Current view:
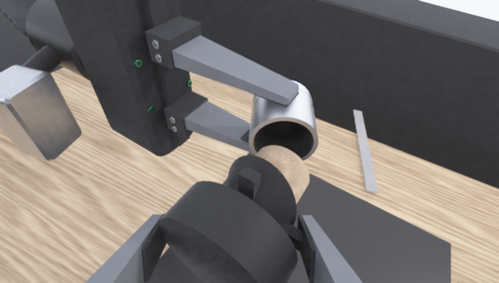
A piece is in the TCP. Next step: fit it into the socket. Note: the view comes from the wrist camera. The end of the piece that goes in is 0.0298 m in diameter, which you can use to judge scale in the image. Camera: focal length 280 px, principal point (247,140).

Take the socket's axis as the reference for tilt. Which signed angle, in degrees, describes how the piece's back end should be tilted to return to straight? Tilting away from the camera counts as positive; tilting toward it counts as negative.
+4°
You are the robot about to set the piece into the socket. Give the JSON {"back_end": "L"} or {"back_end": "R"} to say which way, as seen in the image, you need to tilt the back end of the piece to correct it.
{"back_end": "R"}
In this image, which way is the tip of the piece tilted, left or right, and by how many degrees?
Right, 29 degrees
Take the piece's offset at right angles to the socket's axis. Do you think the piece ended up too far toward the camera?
No
